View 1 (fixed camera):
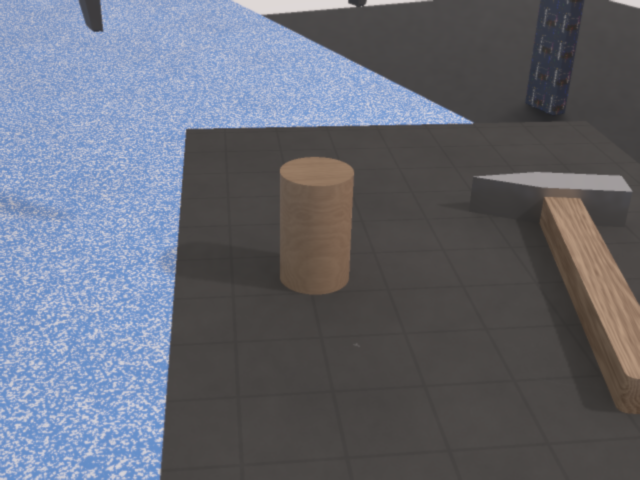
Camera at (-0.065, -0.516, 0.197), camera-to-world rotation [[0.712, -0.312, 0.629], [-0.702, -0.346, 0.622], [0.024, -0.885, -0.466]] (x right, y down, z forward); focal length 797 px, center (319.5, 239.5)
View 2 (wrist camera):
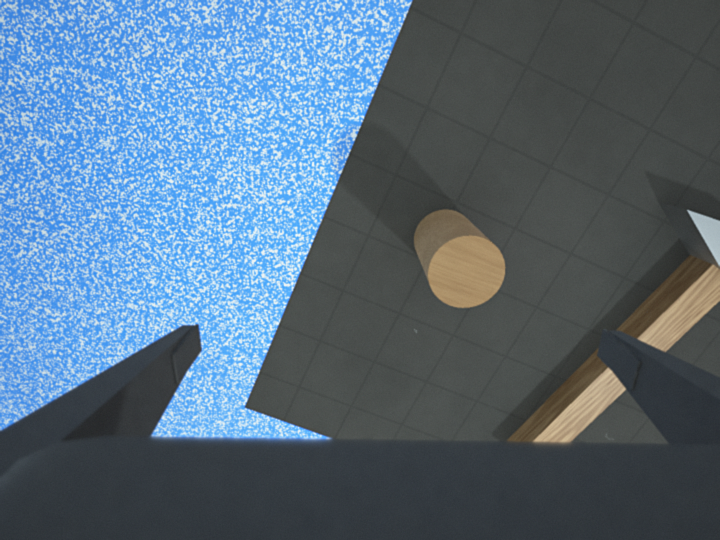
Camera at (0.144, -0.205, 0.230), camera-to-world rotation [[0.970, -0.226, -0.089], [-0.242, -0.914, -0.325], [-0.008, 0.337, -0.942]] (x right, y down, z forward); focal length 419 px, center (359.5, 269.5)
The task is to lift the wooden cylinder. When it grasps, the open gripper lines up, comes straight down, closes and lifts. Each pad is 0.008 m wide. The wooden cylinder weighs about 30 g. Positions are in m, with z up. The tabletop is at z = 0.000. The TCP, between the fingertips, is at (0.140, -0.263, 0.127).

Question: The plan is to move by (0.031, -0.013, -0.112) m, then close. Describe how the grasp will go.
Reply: It's held firmly, and lifts cleanly.

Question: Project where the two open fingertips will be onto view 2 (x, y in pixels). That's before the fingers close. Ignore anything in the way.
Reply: (341, 242) and (549, 244)

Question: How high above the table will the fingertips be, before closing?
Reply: 0.015 m
